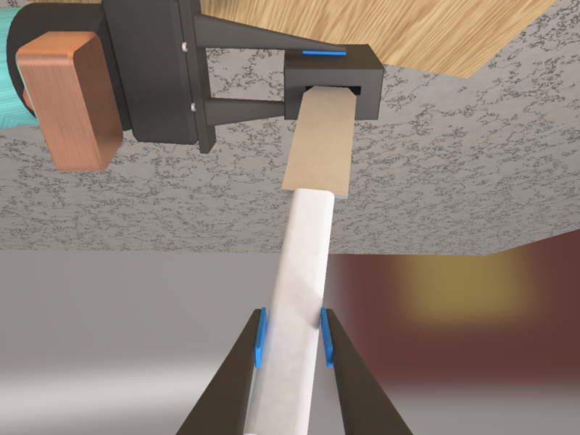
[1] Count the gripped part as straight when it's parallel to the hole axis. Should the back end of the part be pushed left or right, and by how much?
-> Right, 13°

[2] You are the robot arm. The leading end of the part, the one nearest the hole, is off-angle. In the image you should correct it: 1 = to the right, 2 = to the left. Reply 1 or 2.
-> 2

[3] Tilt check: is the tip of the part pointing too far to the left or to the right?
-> right

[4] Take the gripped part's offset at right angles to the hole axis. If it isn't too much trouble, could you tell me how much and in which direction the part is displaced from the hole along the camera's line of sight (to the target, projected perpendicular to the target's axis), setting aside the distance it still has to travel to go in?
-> 2.5 mm toward the camera

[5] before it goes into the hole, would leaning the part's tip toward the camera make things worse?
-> yes
